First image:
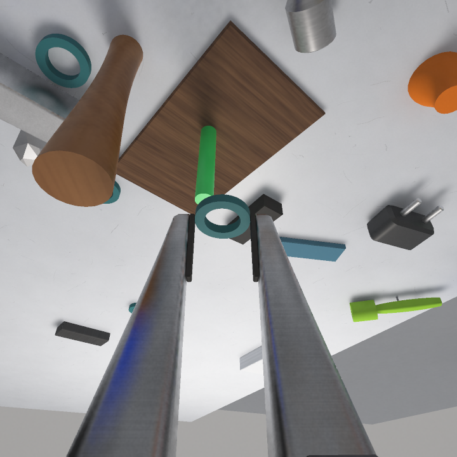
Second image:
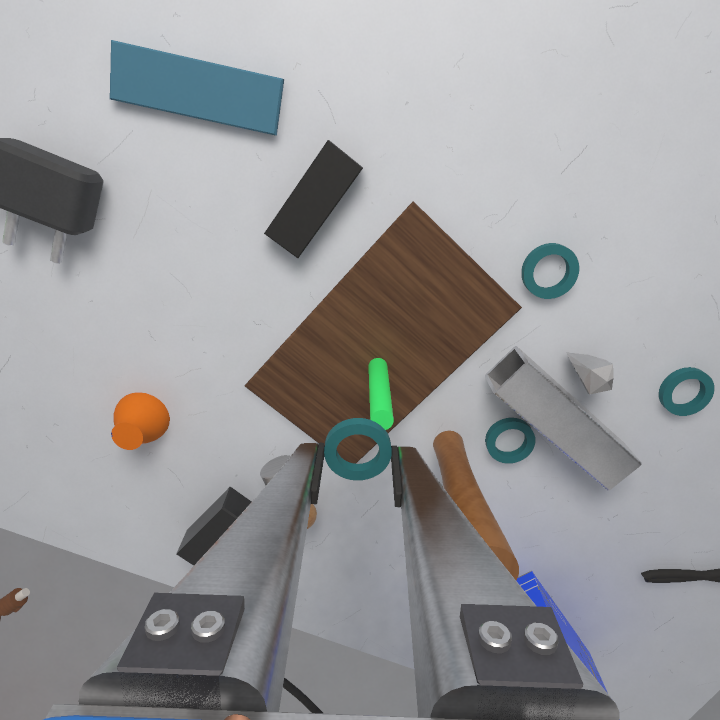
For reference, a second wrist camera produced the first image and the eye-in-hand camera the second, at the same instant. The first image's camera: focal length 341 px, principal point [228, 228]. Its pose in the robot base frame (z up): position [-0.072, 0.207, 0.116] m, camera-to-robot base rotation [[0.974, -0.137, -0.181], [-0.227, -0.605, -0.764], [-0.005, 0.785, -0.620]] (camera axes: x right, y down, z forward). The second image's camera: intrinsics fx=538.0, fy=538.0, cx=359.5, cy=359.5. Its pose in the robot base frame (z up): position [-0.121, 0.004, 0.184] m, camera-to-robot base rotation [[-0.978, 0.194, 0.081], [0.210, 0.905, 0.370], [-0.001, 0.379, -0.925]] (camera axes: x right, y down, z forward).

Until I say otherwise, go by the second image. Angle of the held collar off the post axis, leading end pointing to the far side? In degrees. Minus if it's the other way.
-2
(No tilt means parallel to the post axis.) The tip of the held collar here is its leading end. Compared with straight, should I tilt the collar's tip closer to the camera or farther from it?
Farther from the camera.
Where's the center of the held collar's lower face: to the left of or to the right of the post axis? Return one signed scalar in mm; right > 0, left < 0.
-9
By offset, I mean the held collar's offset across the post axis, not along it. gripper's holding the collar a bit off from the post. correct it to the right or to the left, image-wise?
to the right
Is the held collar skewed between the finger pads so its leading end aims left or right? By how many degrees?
left, 2 degrees
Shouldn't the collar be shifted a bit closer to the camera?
Yes
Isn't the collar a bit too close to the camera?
No
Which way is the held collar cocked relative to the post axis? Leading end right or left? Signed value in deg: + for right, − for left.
-1
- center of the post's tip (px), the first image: [204, 200]
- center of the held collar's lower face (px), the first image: [222, 213]
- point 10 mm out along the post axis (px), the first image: [202, 216]
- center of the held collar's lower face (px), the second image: [357, 445]
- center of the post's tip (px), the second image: [381, 420]
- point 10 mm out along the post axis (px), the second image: [383, 434]
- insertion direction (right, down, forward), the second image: [0.00, -0.38, 0.93]
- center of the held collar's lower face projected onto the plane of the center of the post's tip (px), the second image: [358, 429]
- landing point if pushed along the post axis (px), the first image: [223, 193]
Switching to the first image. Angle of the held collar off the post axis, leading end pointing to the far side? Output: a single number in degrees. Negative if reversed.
2
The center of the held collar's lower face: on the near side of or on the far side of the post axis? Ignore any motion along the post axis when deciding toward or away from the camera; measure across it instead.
near side
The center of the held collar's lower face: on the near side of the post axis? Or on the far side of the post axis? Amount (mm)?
near side, 5 mm
